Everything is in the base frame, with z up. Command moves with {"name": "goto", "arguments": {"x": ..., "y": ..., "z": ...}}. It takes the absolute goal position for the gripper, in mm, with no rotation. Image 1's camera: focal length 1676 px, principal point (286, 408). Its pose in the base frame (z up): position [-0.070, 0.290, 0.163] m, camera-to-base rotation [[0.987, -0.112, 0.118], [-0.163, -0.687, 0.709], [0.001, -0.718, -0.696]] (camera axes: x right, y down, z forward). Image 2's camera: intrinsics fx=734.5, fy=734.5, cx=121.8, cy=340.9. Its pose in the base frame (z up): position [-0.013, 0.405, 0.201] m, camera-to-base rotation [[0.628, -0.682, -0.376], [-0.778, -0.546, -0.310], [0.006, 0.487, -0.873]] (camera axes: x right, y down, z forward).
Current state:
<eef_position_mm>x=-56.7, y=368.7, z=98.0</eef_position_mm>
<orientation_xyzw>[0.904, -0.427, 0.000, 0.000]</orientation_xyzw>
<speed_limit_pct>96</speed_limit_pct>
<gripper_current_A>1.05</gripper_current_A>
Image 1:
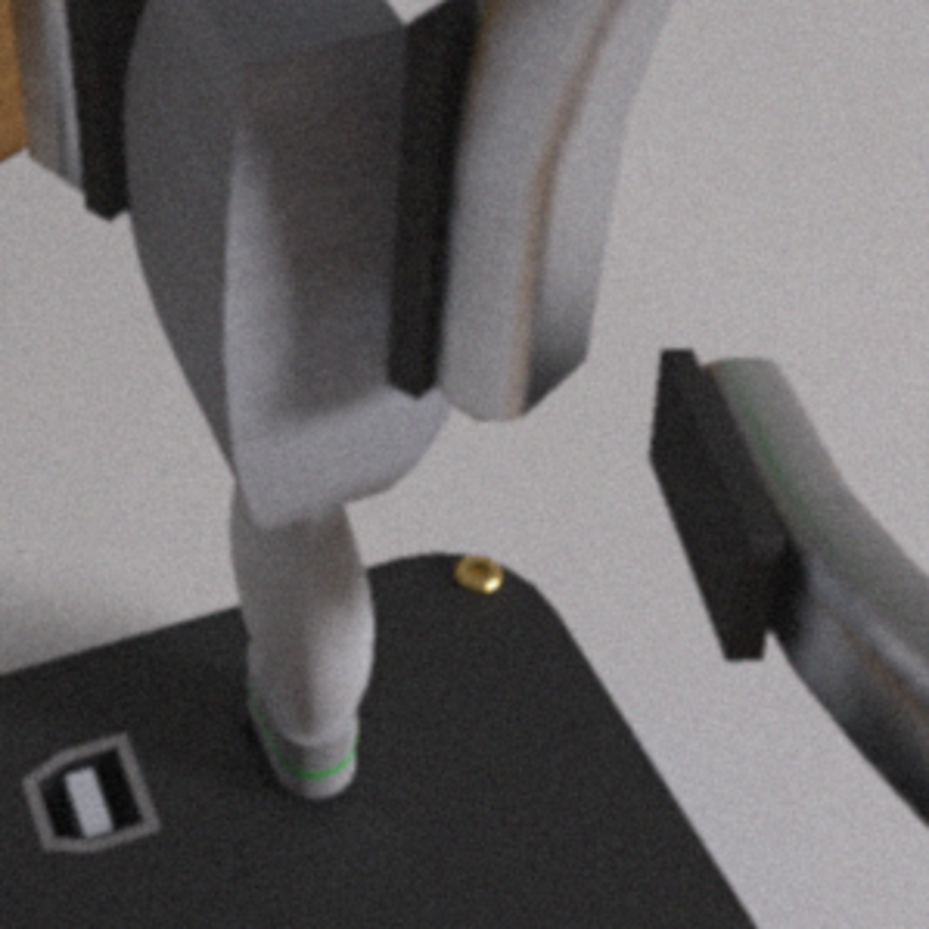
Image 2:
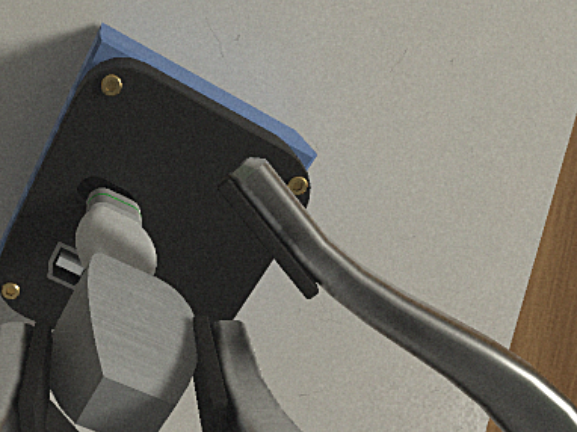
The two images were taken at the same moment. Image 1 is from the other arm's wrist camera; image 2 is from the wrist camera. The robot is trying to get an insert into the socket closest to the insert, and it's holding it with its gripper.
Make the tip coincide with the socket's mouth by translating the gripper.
{"name": "goto", "arguments": {"x": -57.2, "y": 370.7, "z": 96.1}}
